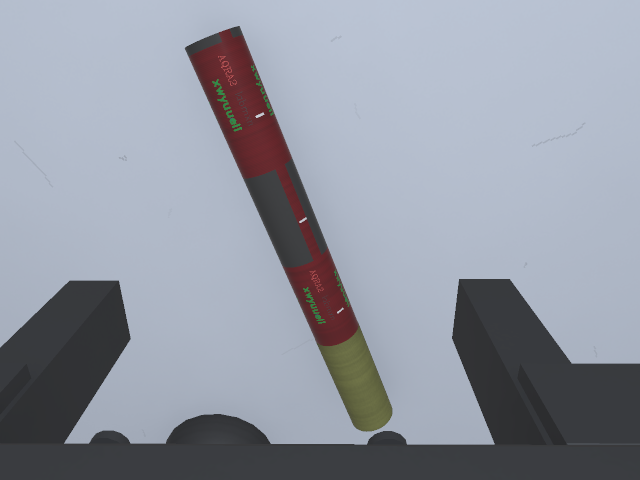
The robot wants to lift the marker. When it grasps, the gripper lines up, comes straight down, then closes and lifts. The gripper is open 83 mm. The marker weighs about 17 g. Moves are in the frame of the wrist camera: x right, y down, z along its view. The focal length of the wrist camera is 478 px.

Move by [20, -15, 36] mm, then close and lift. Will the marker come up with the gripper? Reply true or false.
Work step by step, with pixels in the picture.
Open fingertips: [232, 248] and [485, 247]
Their height above the table: 5 mm
Way in: clear.
The fingers overlap it by 11 mm from their tips.
Width at the pads: 18 mm
Once gripped, the pads press on it head-on.
Weight: about 17 g
Center of mass: [305, 258], 2 mm horizontally from the middle of where it's gripped
The pads can hold that.
Answer: true
